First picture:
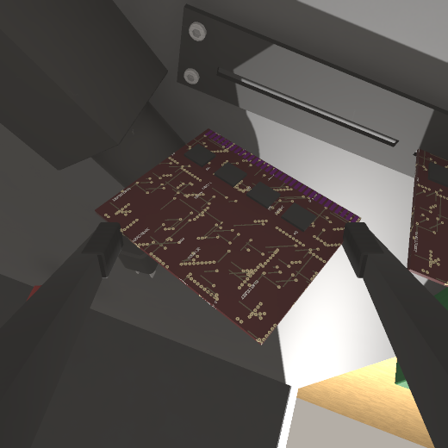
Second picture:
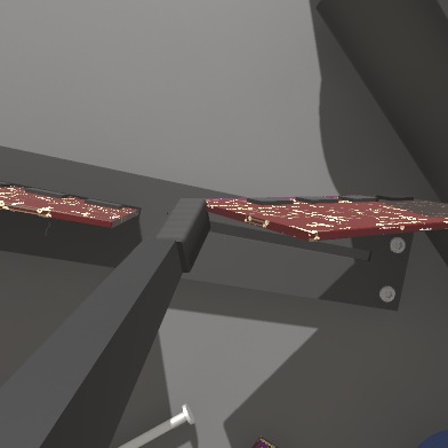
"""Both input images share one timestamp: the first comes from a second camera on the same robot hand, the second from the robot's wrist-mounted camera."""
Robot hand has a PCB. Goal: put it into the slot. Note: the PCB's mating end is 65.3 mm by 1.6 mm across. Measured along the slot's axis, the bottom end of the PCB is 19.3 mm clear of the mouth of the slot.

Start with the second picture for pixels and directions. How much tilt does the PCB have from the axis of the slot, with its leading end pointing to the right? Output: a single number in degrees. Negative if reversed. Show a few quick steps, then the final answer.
Leading end at (299, 199)
50 mm back along its center line: (429, 223)
If it were straight, that would be at (351, 206)
The difference has a component of 84.6 px to the right
At about 4.63 px/mm, that's 84.6 / 4.63 = 18.3 mm
Its tail end leans asin(18.3 / 50) = 21° that way, so its leading end points to the left
=> -21

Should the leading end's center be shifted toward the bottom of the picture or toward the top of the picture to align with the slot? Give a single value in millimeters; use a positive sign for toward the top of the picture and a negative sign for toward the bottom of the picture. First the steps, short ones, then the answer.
Leading end at (299, 199), slot at (275, 238)
Gap along the axis ≈ 19.3 mm
Pushed straight in, it lands at (287, 197)
Its miss has a component of 40.7 px toward the top of the picture
Scale that way ≈ 3.1 px/mm
Offset = 40.7 / 3.1 = 13.1 mm
=> -13.1

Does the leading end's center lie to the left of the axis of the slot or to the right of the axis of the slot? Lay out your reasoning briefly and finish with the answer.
Leading end at (299, 199), slot at (275, 238)
Gap along the axis ≈ 19.3 mm
Pushed straight in, it lands at (287, 197)
Its miss has a component of 12.4 px to the right
Scale that way ≈ 3.09 px/mm
Offset = 12.4 / 3.09 = 4.0 mm
=> right

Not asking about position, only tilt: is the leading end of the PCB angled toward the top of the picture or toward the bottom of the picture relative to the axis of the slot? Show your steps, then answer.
Leading end at (299, 199)
50 mm back along its center line: (429, 223)
If it were straight, that would be at (351, 206)
The difference has a component of 19.9 px toward the bottom of the picture
At about 4.99 px/mm, that's 19.9 / 4.99 = 4.0 mm
Its tail end leans asin(4.0 / 50) = 5° that way, so its leading end points toward the top of the picture
=> up

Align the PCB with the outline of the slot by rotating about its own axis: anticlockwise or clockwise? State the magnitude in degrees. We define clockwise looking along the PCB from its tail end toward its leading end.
clockwise, 12°

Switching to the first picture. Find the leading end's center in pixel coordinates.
(278, 170)

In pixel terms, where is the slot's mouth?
(307, 107)

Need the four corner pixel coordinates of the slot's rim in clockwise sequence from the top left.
(218, 66), (399, 140), (393, 147), (216, 75)

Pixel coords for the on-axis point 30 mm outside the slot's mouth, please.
(287, 170)

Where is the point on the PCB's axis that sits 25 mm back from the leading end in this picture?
(233, 212)

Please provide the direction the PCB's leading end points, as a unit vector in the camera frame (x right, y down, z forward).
[0.63, -0.61, 0.48]

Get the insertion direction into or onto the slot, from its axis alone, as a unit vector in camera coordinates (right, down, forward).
[0.31, -0.81, 0.51]

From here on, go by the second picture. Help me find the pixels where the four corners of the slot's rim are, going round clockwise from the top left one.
(167, 212), (371, 251), (369, 261), (164, 224)

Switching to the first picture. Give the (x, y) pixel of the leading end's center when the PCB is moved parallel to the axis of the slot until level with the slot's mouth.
(291, 133)
